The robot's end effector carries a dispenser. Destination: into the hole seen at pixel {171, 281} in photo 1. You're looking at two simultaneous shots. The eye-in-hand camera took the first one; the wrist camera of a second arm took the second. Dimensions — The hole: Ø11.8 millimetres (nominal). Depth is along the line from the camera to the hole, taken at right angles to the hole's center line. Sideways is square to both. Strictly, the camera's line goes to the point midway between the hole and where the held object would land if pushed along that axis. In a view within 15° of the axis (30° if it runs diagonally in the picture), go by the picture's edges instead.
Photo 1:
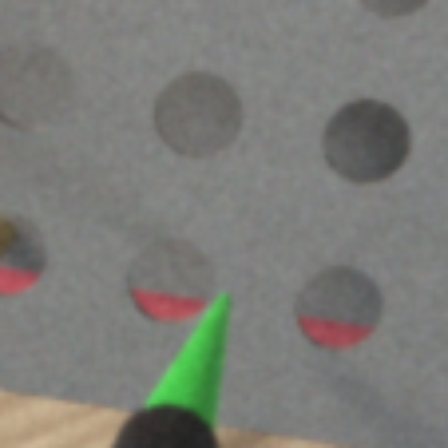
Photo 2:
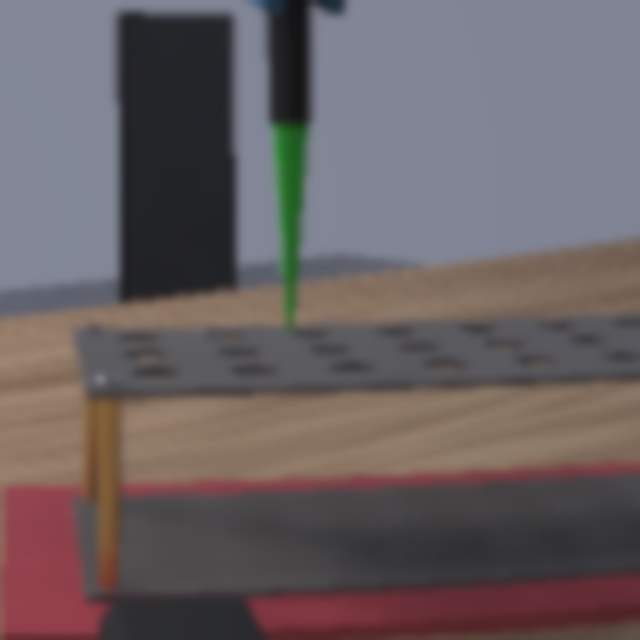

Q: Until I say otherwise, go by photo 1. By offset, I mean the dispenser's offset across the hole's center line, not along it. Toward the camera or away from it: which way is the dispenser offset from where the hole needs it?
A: Toward
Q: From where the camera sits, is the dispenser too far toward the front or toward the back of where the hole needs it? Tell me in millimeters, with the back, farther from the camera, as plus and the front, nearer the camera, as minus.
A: -4 mm
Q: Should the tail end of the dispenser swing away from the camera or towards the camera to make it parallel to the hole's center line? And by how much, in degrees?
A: Away, 2°
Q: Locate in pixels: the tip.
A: [225, 299]
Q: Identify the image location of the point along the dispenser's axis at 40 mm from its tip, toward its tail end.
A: [177, 426]
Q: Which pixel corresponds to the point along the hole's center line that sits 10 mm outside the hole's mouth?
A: [158, 307]
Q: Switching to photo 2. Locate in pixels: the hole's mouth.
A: [255, 370]
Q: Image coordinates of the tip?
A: [289, 330]
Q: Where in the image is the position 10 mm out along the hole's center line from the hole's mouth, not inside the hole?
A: [256, 326]
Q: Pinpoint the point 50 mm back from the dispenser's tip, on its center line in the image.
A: [290, 110]
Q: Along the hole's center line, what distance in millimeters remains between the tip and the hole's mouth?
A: 9 mm
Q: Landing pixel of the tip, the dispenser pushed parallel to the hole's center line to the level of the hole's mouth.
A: [289, 367]
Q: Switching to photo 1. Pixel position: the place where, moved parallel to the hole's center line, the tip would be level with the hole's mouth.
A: [233, 278]
